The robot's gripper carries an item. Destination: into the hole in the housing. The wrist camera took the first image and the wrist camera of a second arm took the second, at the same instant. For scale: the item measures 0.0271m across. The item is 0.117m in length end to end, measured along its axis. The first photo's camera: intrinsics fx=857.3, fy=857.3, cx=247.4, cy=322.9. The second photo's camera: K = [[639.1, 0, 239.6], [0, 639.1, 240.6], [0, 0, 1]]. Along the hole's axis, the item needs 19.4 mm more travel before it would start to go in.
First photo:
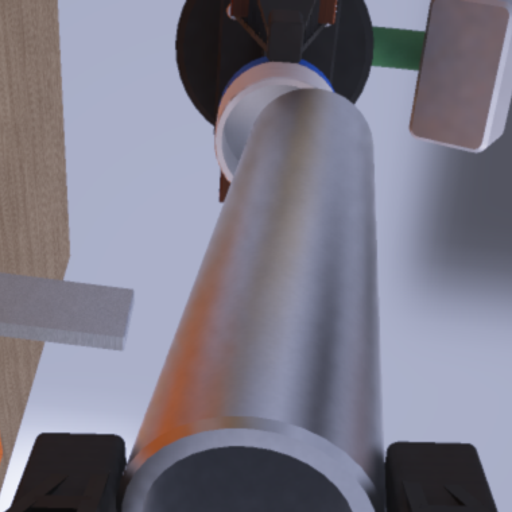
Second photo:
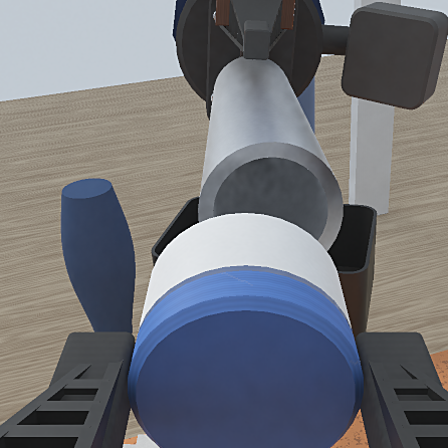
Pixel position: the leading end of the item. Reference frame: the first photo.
(310, 151)

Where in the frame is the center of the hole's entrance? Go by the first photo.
(279, 143)

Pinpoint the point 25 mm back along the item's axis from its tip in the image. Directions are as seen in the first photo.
(303, 193)

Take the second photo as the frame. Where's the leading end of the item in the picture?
(270, 212)

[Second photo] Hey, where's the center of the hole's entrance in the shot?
(244, 297)

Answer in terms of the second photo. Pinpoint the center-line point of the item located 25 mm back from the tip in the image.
(264, 172)

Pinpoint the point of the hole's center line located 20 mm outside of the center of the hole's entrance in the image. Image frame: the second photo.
(243, 238)

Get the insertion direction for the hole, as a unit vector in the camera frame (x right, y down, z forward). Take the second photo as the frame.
[0.00, 0.49, -0.87]

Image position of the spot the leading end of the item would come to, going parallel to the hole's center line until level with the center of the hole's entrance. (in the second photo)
(275, 267)

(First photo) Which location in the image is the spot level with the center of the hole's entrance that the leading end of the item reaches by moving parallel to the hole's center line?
(306, 124)

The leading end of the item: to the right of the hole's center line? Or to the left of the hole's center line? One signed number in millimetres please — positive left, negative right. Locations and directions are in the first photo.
-6.7

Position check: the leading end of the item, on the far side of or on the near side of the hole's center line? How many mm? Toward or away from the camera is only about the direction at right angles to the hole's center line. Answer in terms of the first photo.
Near side, 3.8 mm

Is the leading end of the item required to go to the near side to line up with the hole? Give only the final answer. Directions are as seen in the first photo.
No

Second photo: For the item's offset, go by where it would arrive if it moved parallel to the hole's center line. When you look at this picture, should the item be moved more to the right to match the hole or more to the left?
left

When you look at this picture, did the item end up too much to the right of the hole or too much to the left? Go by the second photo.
right

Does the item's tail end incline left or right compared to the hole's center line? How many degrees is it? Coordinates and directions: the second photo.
Left, 1°

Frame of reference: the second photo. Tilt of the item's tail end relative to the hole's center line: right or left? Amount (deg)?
Left, 1°
